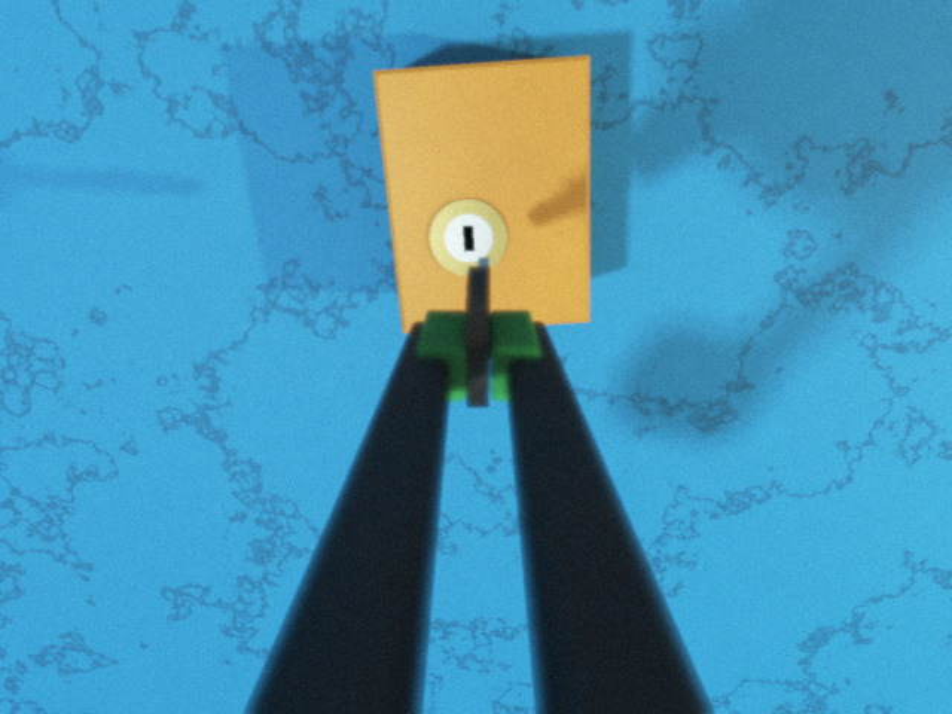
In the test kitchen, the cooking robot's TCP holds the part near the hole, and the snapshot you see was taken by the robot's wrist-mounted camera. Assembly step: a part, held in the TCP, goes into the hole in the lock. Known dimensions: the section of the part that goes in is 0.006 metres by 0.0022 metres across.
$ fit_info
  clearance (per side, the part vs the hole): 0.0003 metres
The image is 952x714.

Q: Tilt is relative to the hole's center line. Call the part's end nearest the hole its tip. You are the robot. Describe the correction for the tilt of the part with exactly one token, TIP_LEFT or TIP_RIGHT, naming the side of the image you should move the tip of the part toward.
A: TIP_LEFT
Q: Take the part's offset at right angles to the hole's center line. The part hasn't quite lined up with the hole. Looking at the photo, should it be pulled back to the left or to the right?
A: It should be pulled back to the left.
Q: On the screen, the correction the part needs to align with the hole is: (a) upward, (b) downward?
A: (b) downward
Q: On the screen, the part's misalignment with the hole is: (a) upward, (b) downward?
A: (a) upward
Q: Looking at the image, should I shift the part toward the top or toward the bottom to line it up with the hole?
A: Shift it toward the bottom of the image.
